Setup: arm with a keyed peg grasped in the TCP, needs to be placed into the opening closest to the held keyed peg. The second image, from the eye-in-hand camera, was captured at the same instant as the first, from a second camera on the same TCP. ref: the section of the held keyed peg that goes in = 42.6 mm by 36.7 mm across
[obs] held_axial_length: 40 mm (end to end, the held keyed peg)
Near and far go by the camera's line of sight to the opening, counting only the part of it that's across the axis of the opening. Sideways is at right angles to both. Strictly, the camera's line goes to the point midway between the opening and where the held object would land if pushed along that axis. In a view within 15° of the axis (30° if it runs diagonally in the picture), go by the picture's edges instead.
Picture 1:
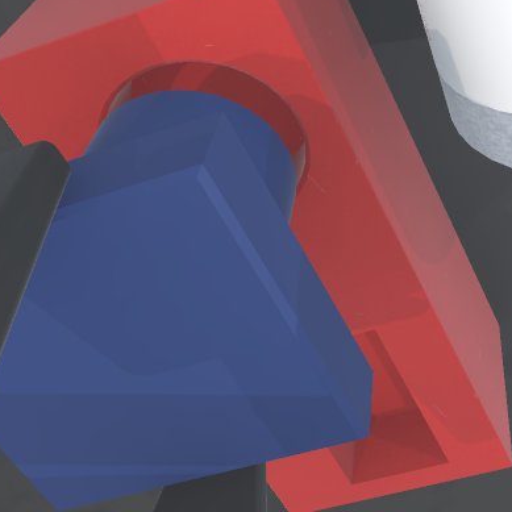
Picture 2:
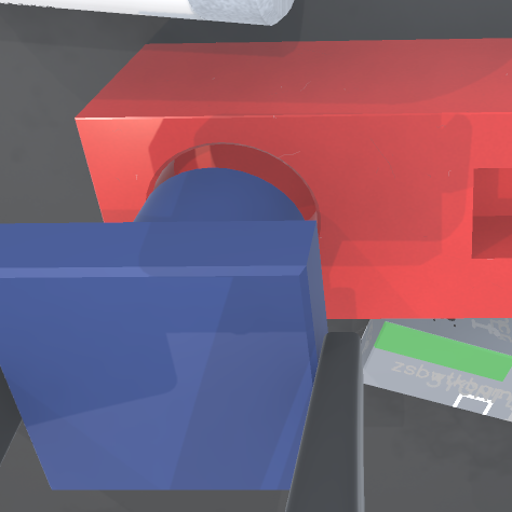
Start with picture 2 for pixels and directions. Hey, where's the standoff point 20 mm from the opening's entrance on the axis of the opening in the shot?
[208, 278]
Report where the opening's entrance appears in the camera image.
[233, 217]
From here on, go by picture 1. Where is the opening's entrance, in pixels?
[204, 151]
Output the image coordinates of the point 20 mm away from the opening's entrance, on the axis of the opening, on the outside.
[174, 226]
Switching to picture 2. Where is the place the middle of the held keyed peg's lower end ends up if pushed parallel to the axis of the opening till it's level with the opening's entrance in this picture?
[233, 218]
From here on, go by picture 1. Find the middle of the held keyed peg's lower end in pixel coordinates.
[194, 174]
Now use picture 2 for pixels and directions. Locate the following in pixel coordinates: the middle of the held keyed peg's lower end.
[226, 237]
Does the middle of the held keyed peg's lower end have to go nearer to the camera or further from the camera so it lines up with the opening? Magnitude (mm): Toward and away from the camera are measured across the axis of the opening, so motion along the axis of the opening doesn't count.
0 mm
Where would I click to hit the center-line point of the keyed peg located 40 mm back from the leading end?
[162, 392]
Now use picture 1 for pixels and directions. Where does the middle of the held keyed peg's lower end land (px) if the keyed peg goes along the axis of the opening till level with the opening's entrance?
[203, 151]
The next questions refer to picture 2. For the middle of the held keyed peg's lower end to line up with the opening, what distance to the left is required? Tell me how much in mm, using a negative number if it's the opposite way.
0
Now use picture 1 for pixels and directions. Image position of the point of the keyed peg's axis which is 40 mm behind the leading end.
[119, 365]
